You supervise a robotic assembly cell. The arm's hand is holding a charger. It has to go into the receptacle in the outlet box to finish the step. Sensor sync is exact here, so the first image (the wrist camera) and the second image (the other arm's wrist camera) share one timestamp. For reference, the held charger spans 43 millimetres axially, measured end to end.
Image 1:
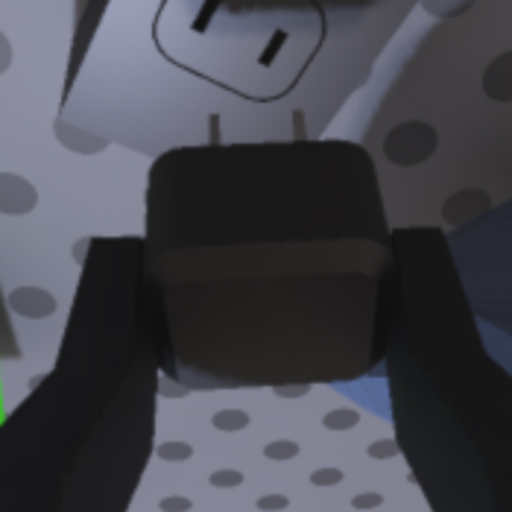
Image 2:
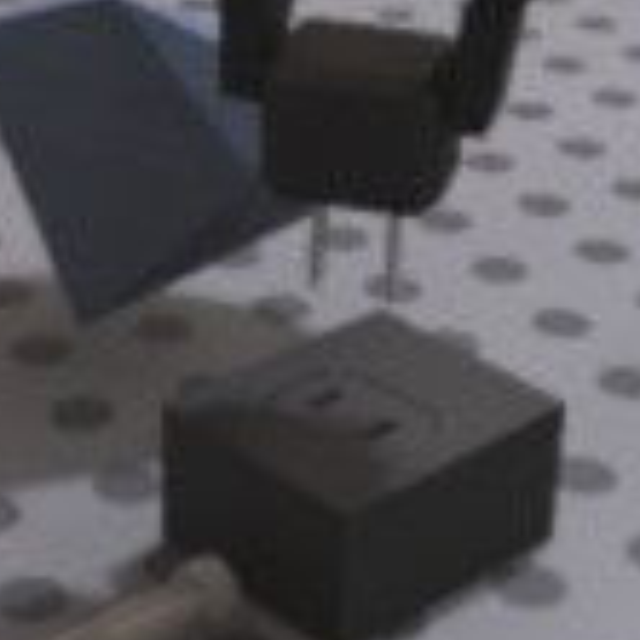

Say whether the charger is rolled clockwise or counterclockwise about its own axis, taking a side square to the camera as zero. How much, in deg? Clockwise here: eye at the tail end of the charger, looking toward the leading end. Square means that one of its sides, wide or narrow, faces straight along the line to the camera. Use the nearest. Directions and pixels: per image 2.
Unclear from this view: somewhere between 22.0° clockwise and 9.0° counterclockwise. A closer look or another angle would help.
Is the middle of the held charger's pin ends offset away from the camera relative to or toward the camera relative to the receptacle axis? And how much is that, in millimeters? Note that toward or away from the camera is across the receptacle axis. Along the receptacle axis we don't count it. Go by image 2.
Away, 4 mm
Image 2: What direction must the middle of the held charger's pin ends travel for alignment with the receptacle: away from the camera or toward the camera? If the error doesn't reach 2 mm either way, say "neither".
Toward
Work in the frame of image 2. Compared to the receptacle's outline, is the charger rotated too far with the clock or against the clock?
against
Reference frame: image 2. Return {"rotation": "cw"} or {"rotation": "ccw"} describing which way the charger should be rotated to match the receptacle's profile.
{"rotation": "cw"}
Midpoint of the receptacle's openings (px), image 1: [240, 31]
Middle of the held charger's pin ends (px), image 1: [256, 128]
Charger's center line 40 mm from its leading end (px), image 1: [271, 319]
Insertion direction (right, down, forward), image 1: [-0.08, -0.77, 0.63]
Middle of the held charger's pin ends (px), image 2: [354, 285]
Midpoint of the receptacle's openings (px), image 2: [352, 413]
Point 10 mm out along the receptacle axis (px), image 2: [355, 361]
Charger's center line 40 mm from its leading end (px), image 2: [365, 61]
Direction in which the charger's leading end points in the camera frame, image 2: [-0.03, 0.91, 0.41]
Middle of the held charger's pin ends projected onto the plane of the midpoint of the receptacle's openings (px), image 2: [348, 401]
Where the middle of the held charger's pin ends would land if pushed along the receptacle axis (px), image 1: [250, 51]
